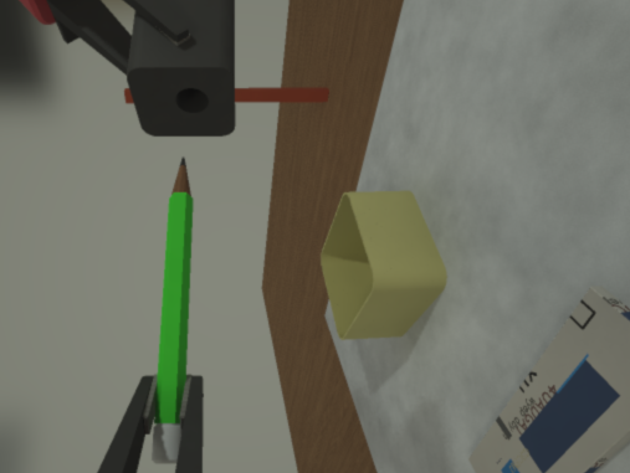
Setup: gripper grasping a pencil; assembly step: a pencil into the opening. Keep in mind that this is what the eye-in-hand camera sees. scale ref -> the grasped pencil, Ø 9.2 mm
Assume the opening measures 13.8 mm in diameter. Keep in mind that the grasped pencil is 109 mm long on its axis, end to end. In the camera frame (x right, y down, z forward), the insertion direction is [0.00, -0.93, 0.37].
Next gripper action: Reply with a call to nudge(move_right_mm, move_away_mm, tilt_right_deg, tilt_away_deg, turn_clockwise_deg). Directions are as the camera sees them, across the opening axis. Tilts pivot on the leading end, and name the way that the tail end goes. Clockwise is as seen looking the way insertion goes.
nudge(2.4, -0.3, 0, 0, 0)
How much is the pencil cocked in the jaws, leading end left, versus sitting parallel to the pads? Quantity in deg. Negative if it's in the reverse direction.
0
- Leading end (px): [183, 157]
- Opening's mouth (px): [192, 101]
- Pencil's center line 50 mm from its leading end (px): [177, 276]
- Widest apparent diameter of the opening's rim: 33 px
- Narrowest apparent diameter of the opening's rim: 24 px
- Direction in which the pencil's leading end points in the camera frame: [0.00, -0.93, 0.37]
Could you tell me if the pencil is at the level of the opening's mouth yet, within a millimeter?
No
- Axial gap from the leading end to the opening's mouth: 28.7 mm
